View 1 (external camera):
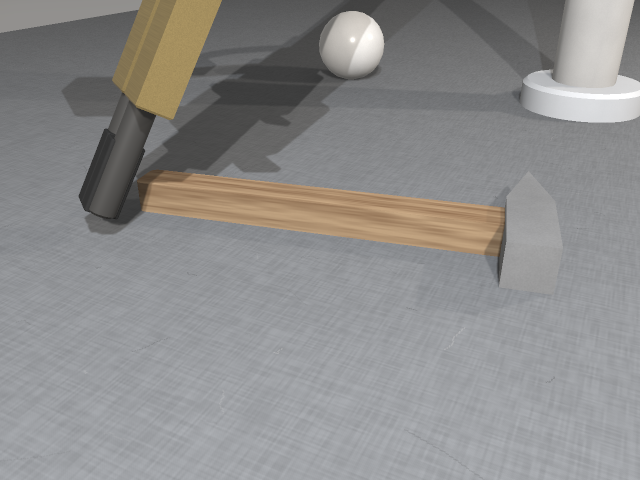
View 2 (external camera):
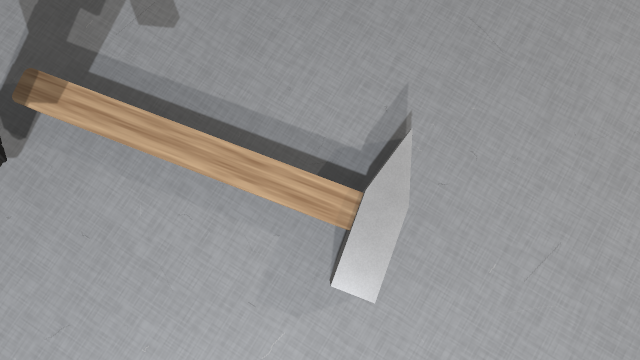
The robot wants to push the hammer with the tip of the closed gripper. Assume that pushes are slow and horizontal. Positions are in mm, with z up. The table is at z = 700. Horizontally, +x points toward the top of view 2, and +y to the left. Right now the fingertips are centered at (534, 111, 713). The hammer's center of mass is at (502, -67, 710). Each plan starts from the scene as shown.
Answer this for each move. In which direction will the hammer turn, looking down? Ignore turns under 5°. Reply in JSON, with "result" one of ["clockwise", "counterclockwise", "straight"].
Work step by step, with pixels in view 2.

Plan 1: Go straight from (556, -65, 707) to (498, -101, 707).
Center of mass: (349, 215)
Path: (345, 107) to (419, 224)
Looking along the push, its line passes 27 mm left of the center of mass.
Pushing on the left turns it clockwise.
Answer: {"result": "clockwise"}

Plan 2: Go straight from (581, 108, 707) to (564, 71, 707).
Center of mass: (349, 215)
Path: (10, 60) to (78, 92)
Looking along the push, its line passes 1 mm right of the center of mass.
That leaves almost no lever to turn it.
Answer: {"result": "straight"}

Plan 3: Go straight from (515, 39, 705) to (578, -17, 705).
Center of mass: (349, 215)
Path: (136, 189) to (252, 68)
Looking along the push, its line passes 87 mm left of the center of mass.
Pushing on the left turns it clockwise.
Answer: {"result": "clockwise"}

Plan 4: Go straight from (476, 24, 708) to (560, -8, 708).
Center of mass: (349, 215)
Path: (159, 270) to (232, 99)
Looking along the push, its line passes 76 mm left of the center of mass.
Pushing on the left turns it clockwise.
Answer: {"result": "clockwise"}
